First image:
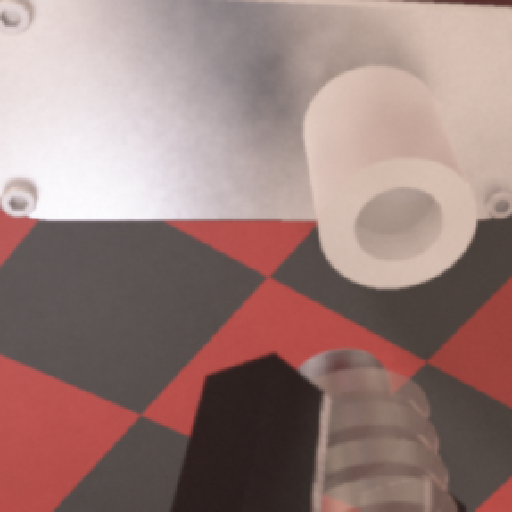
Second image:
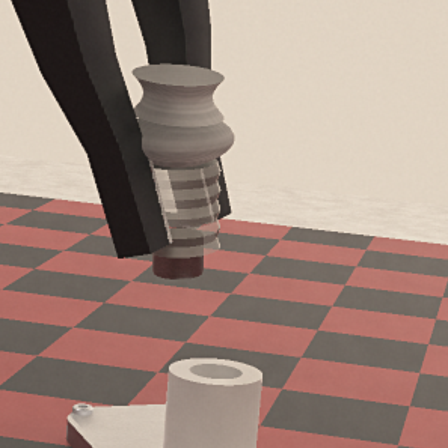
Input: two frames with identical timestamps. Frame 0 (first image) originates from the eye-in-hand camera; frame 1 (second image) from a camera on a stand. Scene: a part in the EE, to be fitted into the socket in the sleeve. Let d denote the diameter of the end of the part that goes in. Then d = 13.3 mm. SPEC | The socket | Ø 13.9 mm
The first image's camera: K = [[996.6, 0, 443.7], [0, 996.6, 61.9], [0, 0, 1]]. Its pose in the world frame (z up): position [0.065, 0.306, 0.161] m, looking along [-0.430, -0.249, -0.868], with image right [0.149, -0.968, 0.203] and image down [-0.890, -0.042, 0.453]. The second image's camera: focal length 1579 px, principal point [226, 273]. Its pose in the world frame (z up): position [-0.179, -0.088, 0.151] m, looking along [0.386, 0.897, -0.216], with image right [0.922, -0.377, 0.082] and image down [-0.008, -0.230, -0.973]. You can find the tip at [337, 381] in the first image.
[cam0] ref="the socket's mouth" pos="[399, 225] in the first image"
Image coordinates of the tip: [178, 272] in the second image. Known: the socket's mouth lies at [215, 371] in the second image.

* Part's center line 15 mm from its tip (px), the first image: [355, 481]
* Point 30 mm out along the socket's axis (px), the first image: [438, 365]
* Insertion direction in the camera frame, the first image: [-0.20, -0.45, 0.87]
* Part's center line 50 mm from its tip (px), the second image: [177, 82]
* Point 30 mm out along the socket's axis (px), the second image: [225, 258]
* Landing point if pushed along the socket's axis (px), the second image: [171, 360]
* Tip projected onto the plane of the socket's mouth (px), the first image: [320, 268]

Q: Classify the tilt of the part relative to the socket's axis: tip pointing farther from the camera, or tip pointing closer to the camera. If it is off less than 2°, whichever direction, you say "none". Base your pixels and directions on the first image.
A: Closer

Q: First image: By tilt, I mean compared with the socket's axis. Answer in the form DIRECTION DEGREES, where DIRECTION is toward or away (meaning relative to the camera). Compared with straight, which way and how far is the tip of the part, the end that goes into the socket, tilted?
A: toward 6

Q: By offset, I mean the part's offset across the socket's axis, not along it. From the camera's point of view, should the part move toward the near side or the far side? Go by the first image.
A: Toward the near side.

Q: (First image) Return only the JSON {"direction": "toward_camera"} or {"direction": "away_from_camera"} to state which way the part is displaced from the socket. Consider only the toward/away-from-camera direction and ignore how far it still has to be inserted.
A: {"direction": "away_from_camera"}

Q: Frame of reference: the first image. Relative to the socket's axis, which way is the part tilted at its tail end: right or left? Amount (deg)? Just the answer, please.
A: Right, 1°

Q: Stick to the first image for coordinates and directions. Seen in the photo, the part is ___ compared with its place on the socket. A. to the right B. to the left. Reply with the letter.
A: B

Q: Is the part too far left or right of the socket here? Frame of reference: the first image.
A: left

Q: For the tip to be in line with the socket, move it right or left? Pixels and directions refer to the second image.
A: Right

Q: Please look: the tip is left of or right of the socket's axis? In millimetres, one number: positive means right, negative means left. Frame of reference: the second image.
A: -11.9

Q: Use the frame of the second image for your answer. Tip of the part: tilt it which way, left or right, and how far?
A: 4° to the left

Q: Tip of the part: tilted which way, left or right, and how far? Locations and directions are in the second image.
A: 4° to the right
